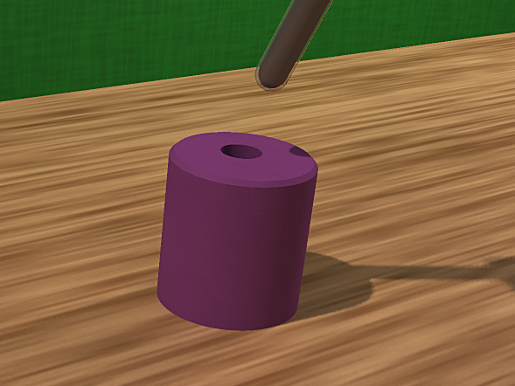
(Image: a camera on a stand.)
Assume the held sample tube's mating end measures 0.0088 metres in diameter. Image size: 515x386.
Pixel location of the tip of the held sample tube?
(264, 88)
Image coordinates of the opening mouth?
(241, 151)
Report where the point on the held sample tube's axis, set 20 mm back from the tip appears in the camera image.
(299, 23)
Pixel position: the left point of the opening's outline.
(220, 149)
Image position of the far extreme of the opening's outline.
(242, 144)
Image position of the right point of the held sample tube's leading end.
(271, 91)
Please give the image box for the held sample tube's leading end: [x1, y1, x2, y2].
[257, 83, 271, 92]
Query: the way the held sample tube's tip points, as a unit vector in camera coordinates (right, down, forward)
[-0.39, 0.69, 0.61]
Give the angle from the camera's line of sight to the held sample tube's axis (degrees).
64°
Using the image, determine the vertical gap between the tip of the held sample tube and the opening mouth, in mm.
19 mm
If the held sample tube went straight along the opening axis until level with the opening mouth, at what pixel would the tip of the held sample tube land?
(256, 156)
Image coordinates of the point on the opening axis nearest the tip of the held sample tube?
(249, 83)
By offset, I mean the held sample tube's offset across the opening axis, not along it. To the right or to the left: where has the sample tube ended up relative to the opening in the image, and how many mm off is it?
To the right, 4 mm
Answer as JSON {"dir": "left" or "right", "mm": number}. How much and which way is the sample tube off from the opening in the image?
{"dir": "right", "mm": 4}
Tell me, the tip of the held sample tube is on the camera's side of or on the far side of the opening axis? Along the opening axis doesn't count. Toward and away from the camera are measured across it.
Camera's side
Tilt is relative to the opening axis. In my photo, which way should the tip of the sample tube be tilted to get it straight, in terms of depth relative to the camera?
Toward the camera
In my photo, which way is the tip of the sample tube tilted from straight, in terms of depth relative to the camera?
Away from the camera
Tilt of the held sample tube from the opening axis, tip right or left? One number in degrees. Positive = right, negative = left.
-19
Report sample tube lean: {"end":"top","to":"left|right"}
{"end":"top","to":"right"}
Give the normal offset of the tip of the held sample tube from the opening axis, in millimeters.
5 mm
